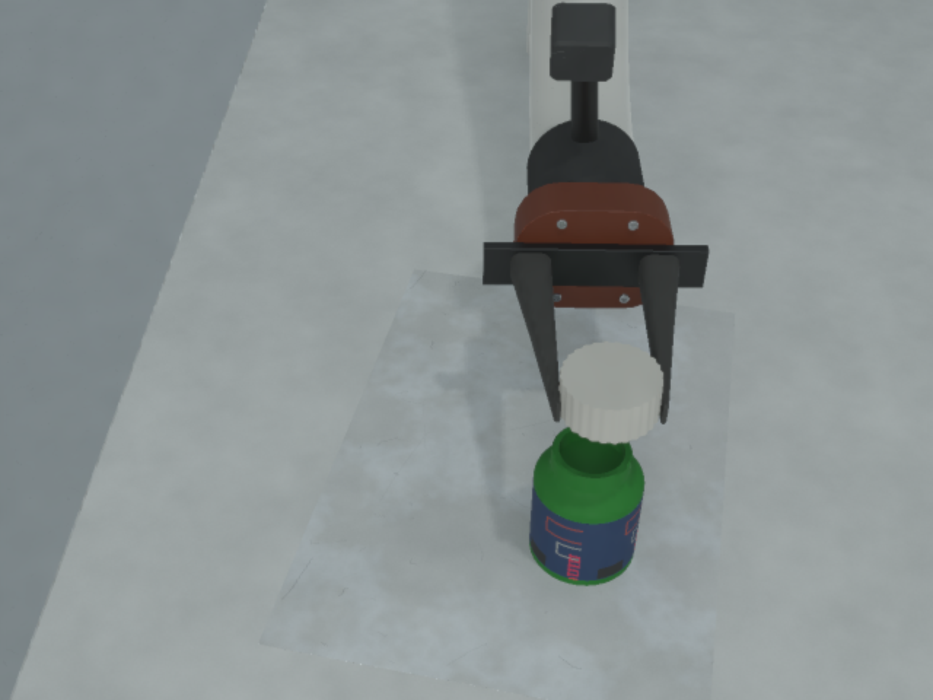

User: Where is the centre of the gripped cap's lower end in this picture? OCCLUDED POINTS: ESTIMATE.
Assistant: (609, 407)
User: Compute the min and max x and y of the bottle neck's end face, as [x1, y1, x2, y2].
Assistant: [553, 422, 630, 478]
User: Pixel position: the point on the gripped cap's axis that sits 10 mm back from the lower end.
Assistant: (610, 390)
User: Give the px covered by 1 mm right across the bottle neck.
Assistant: 2.2
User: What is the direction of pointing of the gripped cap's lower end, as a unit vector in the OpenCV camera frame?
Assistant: [0.03, 0.76, 0.65]
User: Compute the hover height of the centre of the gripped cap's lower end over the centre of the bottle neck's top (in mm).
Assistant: 37.6
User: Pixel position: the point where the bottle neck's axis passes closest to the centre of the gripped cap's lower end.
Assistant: (598, 389)
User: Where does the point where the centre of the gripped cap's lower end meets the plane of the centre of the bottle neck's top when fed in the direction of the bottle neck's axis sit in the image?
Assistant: (601, 468)
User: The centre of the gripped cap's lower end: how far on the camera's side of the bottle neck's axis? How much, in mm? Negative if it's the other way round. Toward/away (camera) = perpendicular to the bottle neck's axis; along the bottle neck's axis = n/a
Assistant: 11.0
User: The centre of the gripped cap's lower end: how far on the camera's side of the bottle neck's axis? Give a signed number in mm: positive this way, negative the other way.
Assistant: 11.0
